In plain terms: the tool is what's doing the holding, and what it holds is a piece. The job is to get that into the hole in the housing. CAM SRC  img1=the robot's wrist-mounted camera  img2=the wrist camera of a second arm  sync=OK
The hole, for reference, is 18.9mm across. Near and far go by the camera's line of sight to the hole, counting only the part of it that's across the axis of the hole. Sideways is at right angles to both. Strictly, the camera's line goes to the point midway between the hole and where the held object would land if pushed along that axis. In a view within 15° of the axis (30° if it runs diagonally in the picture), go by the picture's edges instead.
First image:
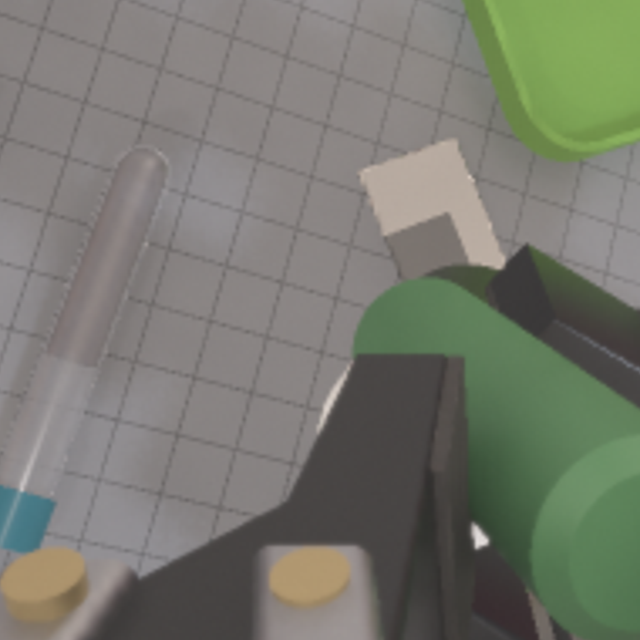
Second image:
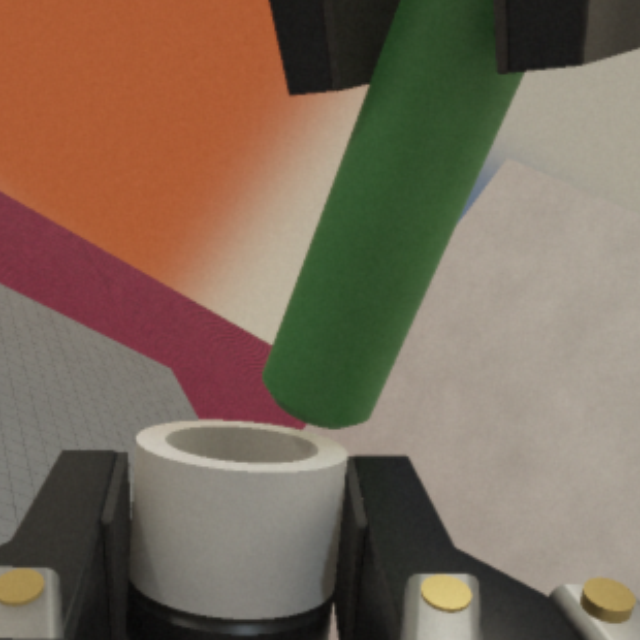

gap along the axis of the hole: 0.4 cm
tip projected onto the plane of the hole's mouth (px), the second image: (309, 432)
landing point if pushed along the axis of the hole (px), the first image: (422, 336)
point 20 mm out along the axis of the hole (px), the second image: (255, 279)
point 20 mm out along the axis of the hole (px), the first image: (408, 509)
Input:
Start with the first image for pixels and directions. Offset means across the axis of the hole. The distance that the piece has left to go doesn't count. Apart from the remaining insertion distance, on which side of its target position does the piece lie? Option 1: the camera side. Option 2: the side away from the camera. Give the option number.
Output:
1
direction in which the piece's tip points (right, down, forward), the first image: [-0.36, -0.18, 0.91]
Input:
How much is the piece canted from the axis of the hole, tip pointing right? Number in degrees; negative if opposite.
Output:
-20
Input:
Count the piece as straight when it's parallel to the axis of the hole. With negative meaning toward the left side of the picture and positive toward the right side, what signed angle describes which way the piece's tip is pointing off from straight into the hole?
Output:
-20°
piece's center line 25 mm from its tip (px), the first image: (488, 406)
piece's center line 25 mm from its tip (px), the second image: (383, 231)
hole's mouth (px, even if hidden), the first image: (431, 448)
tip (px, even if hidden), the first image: (418, 343)
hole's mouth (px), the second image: (242, 443)
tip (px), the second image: (311, 405)
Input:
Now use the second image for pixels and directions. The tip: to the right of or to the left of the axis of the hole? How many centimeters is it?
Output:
0.8 cm right
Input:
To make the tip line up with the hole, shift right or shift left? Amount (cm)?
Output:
0.8 cm left
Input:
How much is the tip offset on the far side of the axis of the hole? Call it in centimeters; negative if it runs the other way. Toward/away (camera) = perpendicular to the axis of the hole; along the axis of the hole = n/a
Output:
+1.0
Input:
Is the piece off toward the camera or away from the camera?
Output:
away from the camera
